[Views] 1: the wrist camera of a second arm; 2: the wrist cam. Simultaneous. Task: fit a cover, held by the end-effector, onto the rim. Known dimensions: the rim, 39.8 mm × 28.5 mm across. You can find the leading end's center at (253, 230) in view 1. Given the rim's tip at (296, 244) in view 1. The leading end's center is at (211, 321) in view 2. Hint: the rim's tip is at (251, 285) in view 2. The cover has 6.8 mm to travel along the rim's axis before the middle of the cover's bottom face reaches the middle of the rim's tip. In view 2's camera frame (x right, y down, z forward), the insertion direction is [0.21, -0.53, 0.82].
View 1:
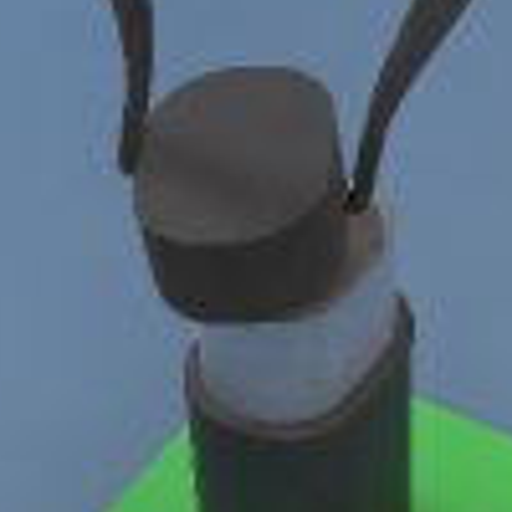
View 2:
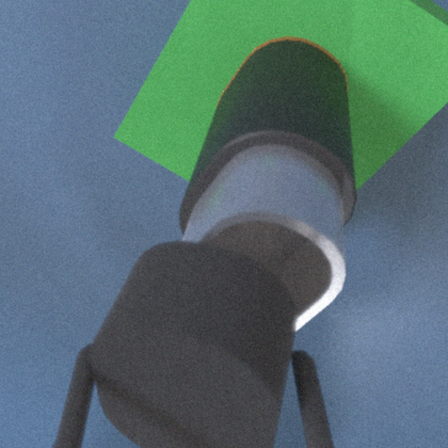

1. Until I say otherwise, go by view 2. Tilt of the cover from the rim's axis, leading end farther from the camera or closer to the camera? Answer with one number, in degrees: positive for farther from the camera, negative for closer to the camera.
-4.0

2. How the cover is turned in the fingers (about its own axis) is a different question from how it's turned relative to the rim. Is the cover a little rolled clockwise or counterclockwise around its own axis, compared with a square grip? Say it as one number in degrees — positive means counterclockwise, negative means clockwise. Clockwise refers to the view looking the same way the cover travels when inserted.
1.3

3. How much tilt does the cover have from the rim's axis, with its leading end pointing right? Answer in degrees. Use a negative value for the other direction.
5.8

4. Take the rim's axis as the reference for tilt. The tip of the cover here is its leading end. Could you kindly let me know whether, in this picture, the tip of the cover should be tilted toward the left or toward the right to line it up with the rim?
The tip should be tilted toward the left.

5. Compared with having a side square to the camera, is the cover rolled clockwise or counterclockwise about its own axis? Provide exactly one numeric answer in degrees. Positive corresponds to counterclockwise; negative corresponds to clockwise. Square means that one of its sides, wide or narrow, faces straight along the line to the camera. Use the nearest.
10.3

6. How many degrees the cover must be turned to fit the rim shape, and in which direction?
28.4° clockwise

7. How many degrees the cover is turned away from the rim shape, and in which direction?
28.4° counterclockwise

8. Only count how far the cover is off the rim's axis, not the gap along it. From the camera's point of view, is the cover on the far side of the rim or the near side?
The far side

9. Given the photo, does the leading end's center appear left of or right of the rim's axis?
left

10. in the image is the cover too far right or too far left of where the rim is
too far left
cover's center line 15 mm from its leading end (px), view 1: (239, 165)
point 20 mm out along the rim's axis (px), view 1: (291, 154)
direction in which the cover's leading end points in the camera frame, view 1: [0.11, 0.80, 0.59]
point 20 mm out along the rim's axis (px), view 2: (237, 373)
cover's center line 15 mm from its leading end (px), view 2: (187, 390)
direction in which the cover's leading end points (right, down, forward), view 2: [0.31, -0.56, 0.76]
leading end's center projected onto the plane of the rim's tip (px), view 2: (217, 295)
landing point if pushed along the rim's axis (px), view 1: (255, 260)

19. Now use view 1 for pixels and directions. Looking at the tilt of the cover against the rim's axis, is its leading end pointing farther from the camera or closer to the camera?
farther

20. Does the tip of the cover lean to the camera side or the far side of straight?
It leans to the far side, by 2.8°.
